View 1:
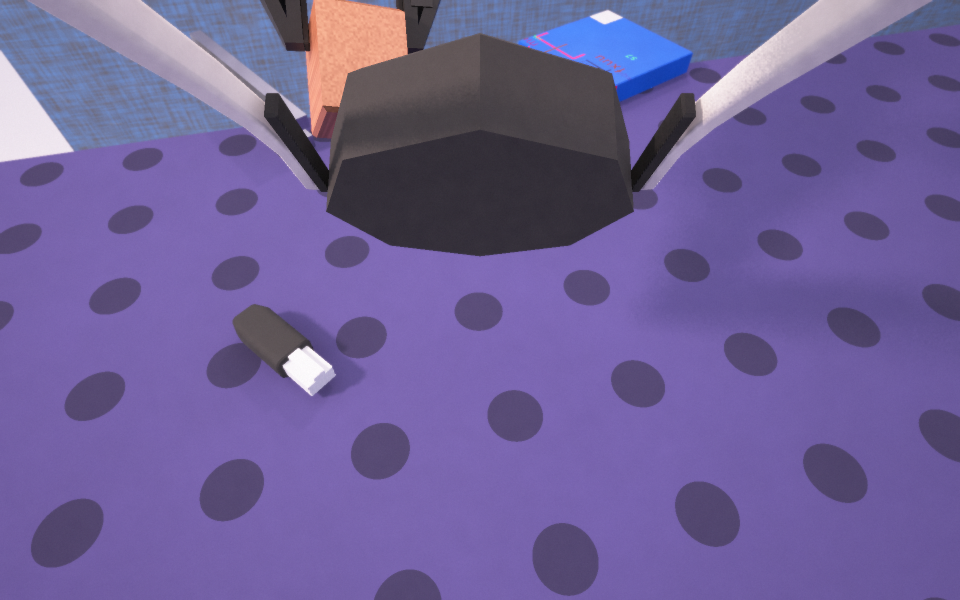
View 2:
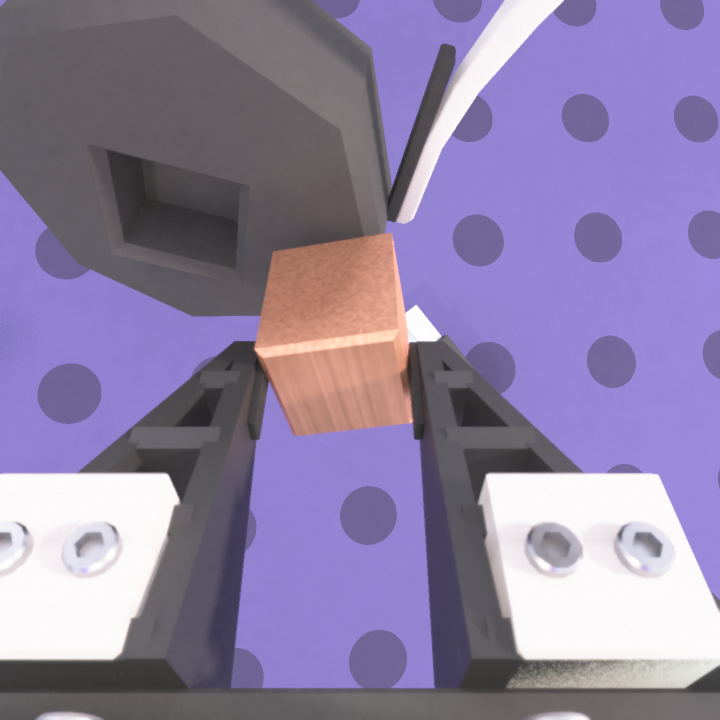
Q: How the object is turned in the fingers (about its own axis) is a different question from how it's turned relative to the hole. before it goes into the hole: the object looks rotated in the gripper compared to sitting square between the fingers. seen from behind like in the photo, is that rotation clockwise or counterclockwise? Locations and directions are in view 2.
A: counterclockwise
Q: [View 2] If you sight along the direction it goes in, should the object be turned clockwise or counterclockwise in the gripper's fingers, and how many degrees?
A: Clockwise, 11 degrees
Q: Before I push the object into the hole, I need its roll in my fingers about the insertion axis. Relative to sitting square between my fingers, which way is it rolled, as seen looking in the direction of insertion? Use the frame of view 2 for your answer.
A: Counterclockwise
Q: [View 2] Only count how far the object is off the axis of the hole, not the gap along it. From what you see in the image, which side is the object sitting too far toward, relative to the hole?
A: The right
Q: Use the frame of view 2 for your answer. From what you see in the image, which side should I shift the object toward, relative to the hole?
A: The left
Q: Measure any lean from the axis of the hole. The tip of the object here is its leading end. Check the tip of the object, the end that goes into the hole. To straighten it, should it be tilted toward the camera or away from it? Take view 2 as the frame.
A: Toward the camera
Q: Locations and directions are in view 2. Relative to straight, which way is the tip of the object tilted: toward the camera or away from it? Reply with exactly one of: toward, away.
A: away
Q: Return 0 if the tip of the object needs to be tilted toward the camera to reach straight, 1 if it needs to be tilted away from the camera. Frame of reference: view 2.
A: 0
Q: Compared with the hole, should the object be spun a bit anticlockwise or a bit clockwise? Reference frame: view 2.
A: clockwise
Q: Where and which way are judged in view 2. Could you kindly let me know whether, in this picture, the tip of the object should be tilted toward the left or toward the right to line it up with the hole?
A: The tip should be tilted toward the right.
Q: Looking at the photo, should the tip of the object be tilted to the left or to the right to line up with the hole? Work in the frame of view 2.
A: To the right.
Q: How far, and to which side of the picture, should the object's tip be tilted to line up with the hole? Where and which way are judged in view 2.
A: 3° to the right
